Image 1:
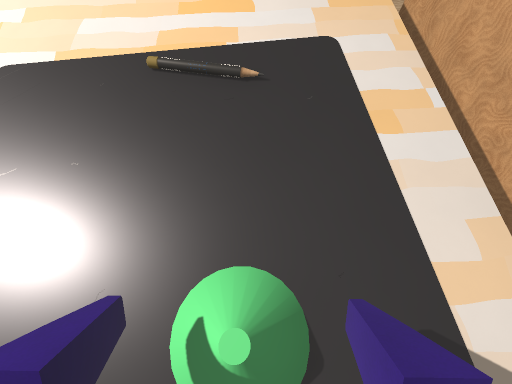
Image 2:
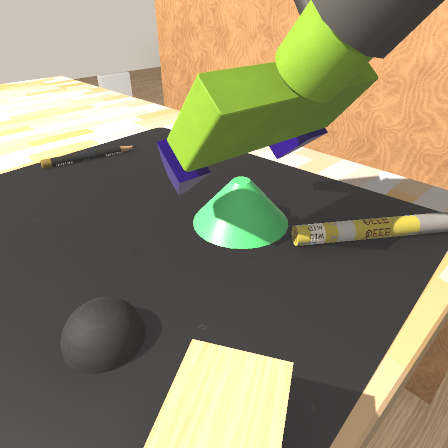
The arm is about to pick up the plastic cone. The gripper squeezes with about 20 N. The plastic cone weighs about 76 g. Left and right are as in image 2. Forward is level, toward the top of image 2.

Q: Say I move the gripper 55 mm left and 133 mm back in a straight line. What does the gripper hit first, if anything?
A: Nothing
